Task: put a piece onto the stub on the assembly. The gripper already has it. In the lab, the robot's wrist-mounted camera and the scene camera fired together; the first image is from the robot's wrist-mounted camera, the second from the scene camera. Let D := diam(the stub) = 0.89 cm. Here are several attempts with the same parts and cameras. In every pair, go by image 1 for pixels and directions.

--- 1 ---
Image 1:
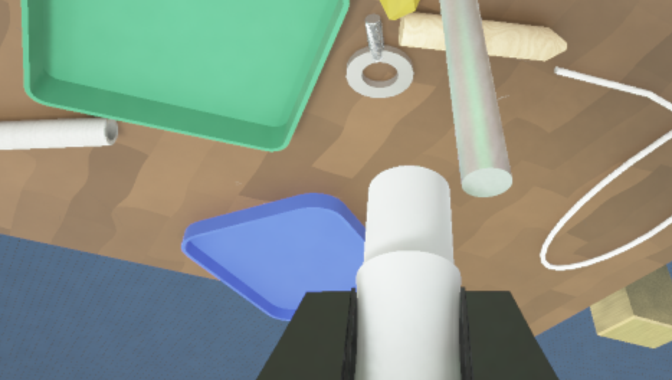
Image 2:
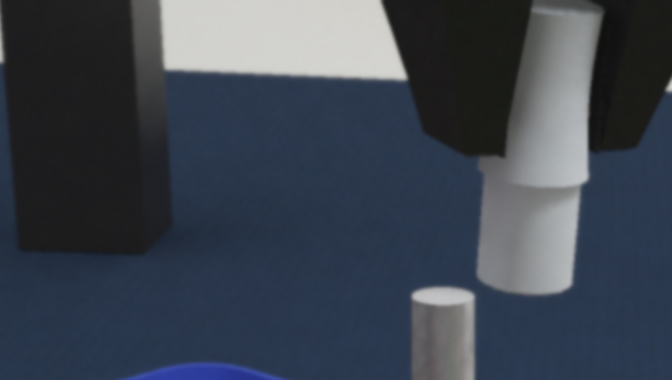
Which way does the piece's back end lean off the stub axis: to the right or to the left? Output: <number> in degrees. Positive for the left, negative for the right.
2
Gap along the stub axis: 0.7 mm

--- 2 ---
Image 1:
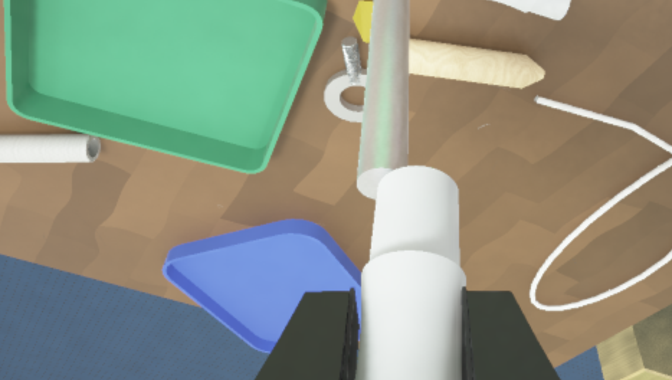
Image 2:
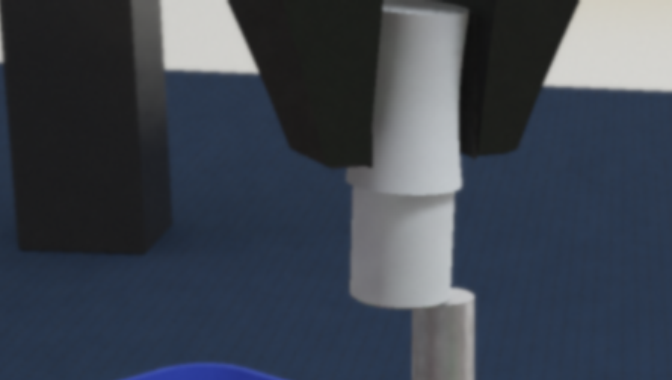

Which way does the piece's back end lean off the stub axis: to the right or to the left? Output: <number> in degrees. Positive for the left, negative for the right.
3
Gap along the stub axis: 0.5 mm

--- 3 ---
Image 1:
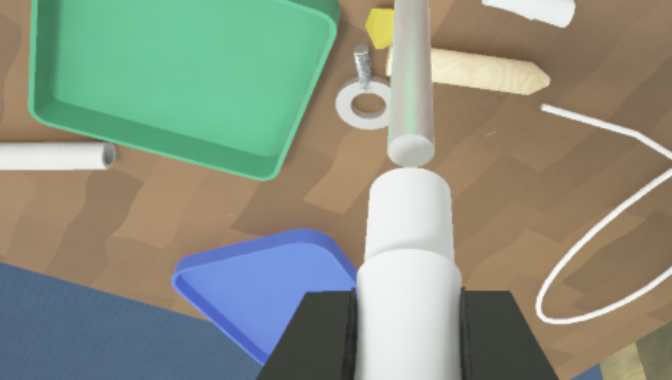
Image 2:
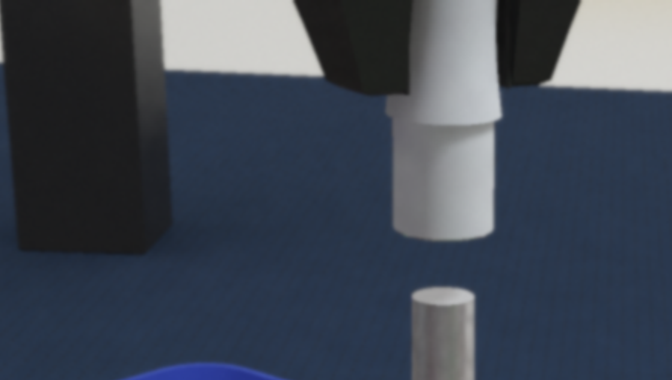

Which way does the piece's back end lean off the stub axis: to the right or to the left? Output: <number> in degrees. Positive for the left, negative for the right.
0
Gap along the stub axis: 9.9 mm

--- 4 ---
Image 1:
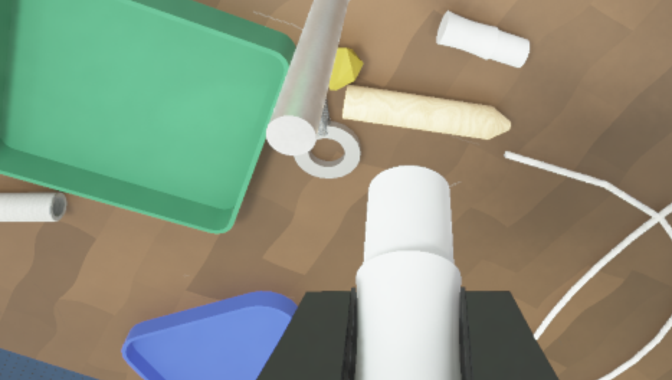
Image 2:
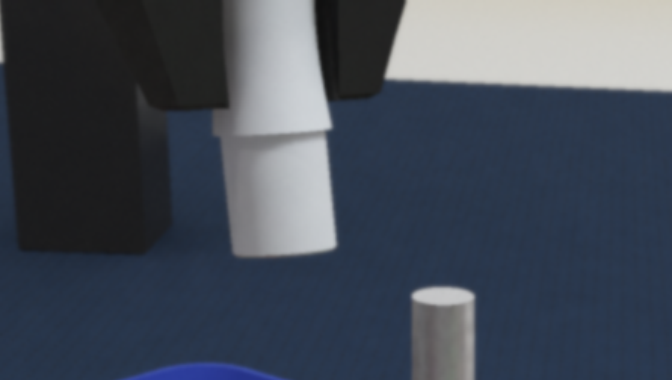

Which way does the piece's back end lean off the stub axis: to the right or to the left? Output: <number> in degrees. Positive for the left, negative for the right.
-2
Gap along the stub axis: 7.5 mm

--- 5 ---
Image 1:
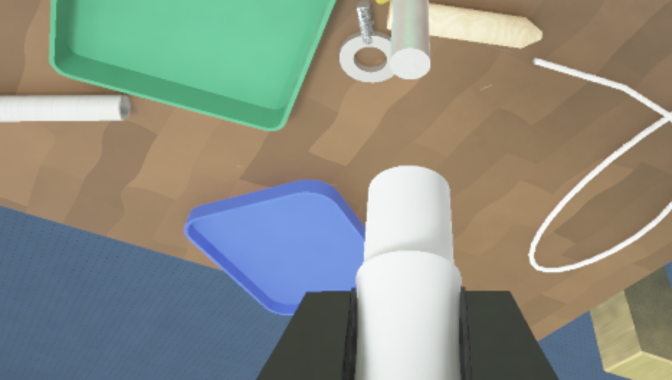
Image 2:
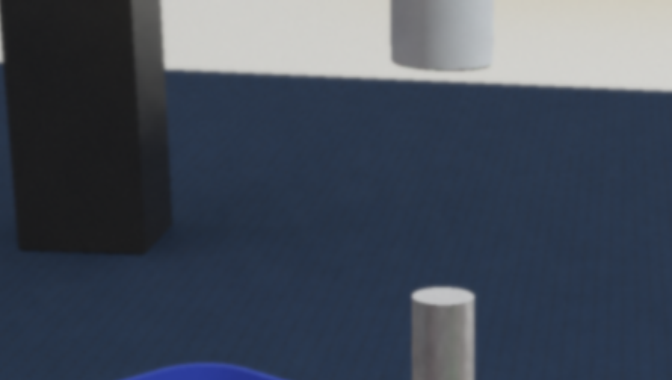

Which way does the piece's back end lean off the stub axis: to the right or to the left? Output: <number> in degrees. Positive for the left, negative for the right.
0
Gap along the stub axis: 33.4 mm
